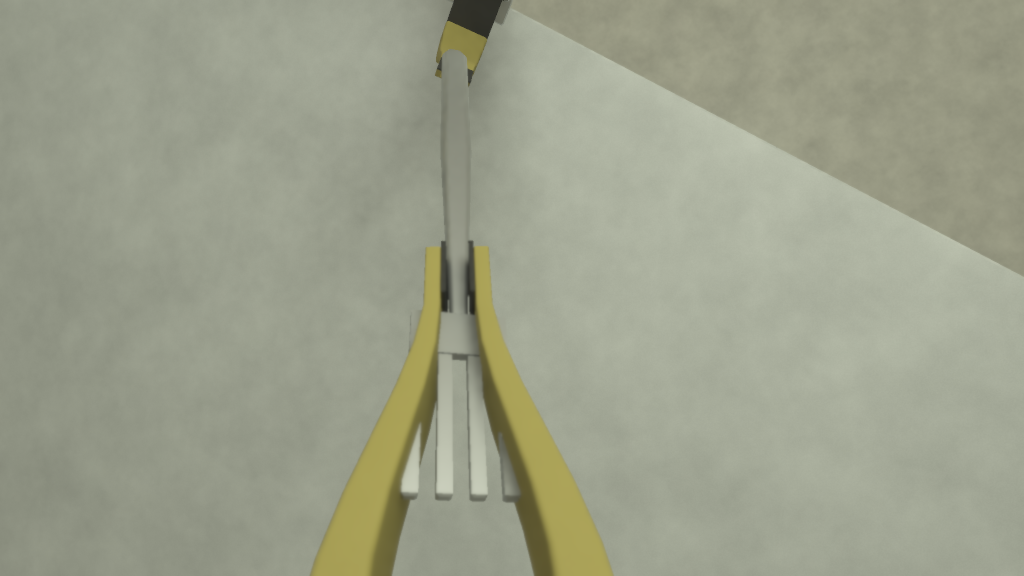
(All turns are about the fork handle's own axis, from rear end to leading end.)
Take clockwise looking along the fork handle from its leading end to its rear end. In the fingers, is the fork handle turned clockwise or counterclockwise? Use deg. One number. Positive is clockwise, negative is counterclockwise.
-9
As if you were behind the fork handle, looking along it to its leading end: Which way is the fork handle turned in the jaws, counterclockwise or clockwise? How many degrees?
Clockwise, 9°
